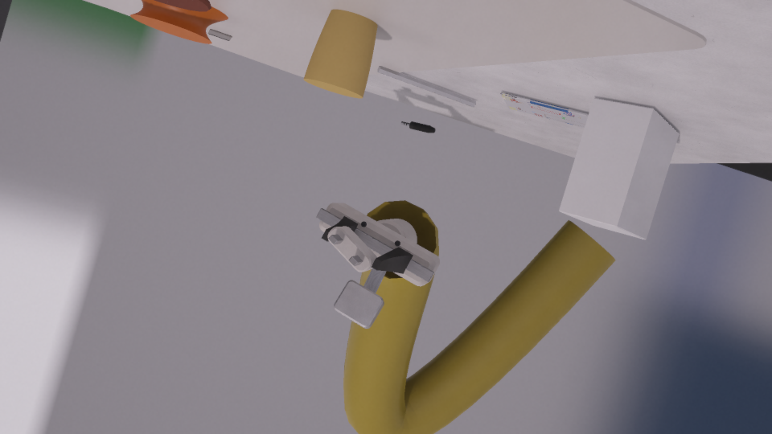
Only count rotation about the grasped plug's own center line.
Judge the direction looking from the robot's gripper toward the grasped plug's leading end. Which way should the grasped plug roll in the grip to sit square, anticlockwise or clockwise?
Clockwise
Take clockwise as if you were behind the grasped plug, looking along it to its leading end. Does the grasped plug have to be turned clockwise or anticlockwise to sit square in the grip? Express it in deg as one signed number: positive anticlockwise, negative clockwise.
-17
